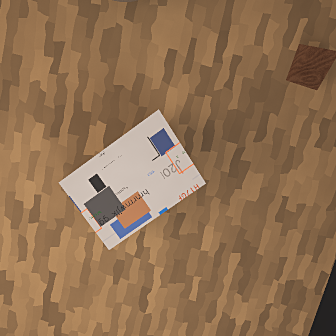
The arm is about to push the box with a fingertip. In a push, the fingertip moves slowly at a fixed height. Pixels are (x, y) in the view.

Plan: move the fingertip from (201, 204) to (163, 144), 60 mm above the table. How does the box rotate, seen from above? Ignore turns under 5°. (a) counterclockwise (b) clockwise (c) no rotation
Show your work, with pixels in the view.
In the view, it goes mostly up.
The center of mass is at (129, 180).
The push's line passes right of the center of mass.
Pushing up, right of the center of mass, turns it counterclockwise.
Answer: a
